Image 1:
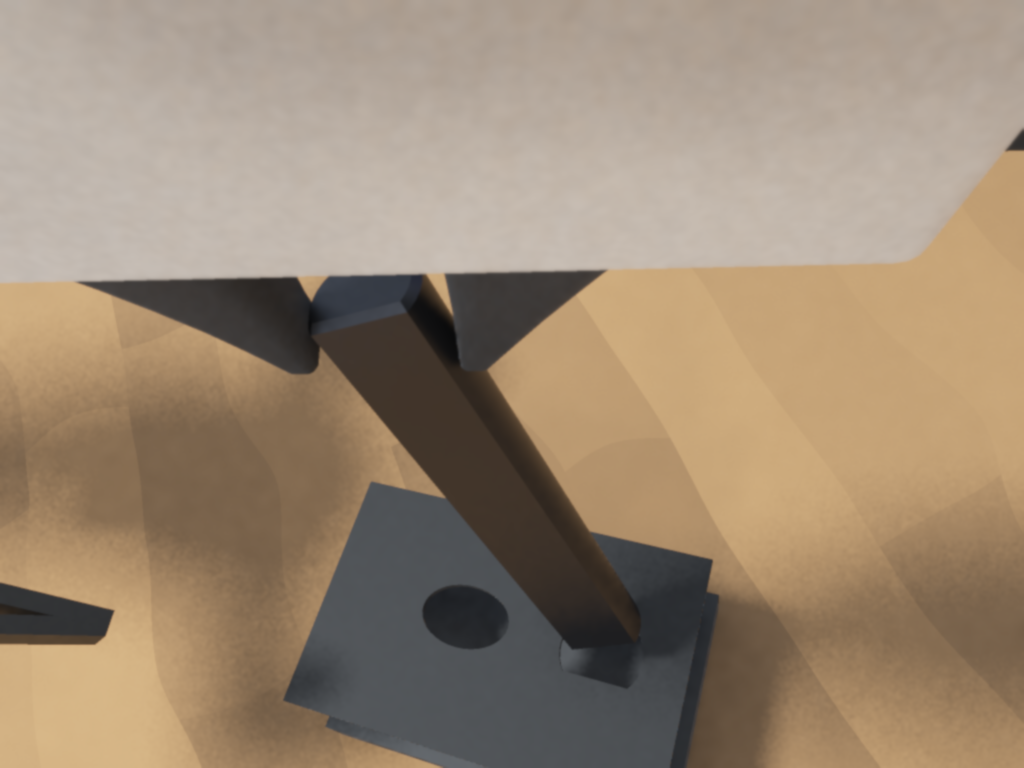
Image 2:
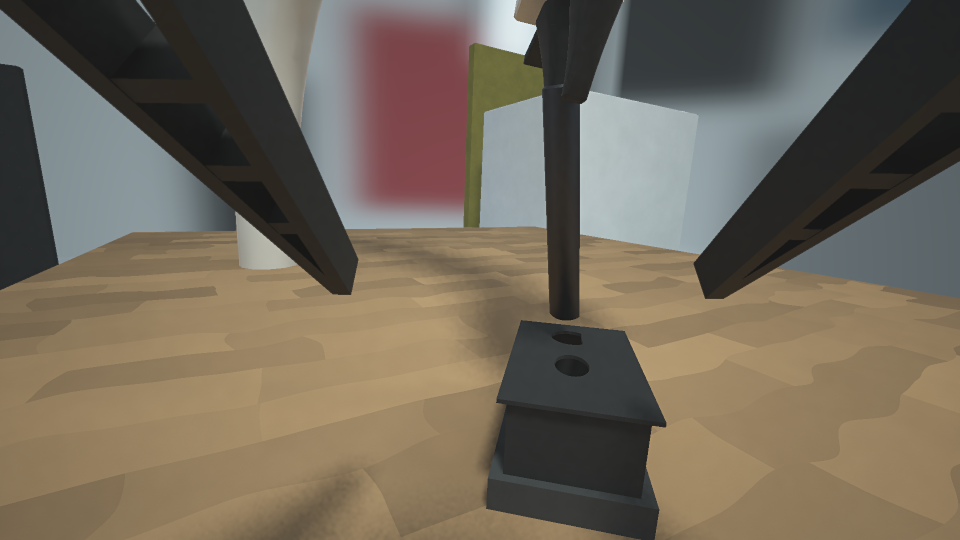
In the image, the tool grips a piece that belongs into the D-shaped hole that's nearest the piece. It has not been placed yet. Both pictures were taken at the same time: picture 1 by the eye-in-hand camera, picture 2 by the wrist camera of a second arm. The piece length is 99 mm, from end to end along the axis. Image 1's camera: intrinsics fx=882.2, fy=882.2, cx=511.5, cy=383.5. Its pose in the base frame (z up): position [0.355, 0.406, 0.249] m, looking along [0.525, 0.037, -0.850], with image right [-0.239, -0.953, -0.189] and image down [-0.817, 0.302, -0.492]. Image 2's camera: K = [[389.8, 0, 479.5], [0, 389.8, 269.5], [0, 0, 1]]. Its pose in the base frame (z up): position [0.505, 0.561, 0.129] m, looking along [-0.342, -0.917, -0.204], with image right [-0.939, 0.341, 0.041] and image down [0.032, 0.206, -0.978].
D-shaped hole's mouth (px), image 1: (601, 653)
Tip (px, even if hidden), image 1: (604, 626)
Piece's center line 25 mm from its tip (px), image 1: (563, 570)
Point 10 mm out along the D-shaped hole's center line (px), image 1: (595, 641)
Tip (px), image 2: (566, 313)
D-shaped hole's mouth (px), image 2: (570, 337)
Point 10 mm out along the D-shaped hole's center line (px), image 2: (571, 317)
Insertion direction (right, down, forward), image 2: [-0.04, 0.98, 0.20]
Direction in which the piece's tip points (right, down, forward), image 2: [0.10, 0.91, 0.40]
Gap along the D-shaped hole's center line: 12 mm
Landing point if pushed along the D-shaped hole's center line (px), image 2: (564, 336)
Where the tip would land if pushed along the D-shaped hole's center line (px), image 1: (609, 641)
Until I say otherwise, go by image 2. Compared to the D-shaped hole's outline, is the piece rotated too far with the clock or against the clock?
against
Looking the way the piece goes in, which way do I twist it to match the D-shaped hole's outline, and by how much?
Clockwise, 17°
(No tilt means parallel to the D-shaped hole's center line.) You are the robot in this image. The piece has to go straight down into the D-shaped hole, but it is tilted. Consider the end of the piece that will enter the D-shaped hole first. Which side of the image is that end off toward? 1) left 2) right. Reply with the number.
2
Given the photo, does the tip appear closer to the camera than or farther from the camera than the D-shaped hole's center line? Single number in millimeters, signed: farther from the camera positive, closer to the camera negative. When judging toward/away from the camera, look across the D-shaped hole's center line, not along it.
+1
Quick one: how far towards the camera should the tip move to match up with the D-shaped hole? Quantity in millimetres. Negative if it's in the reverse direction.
+1
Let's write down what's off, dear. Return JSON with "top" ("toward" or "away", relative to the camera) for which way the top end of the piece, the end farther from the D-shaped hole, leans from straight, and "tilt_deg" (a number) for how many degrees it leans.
{"top": "toward", "tilt_deg": 13}
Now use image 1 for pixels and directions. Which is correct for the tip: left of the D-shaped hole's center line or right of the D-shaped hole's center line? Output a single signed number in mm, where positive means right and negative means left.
+2
